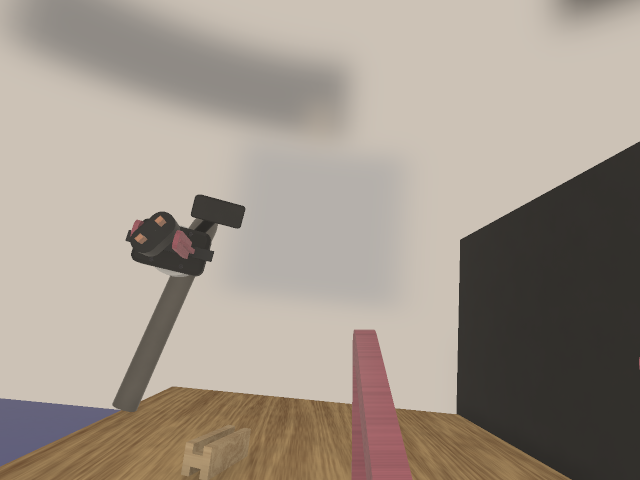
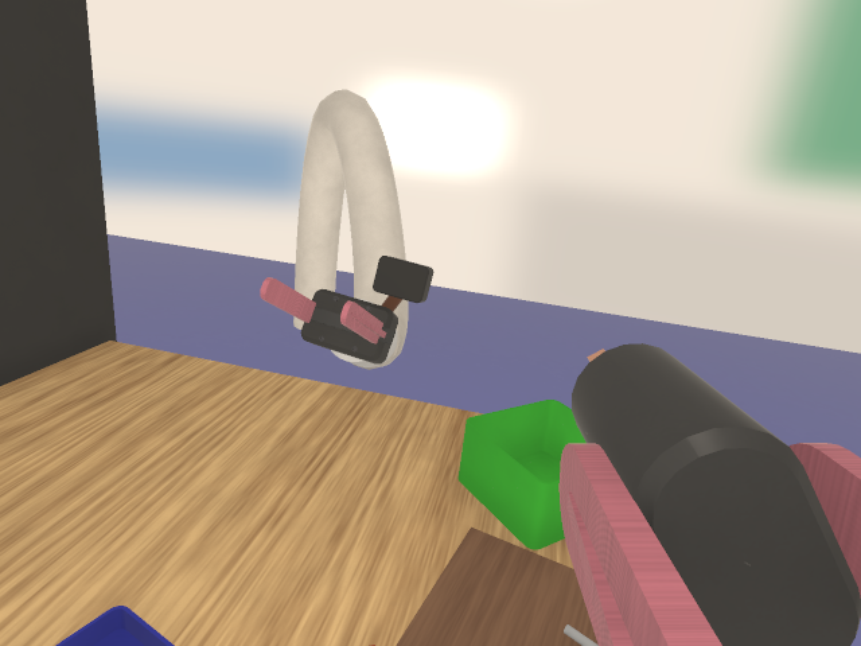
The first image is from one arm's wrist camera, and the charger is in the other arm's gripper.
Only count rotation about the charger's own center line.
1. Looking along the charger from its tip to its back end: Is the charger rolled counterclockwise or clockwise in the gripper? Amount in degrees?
clockwise, 30 degrees
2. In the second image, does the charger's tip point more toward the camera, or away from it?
away
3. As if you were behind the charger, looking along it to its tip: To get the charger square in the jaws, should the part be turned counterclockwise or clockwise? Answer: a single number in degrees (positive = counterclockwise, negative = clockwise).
-30
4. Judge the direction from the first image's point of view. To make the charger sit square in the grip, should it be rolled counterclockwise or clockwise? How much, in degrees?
counterclockwise, 30 degrees
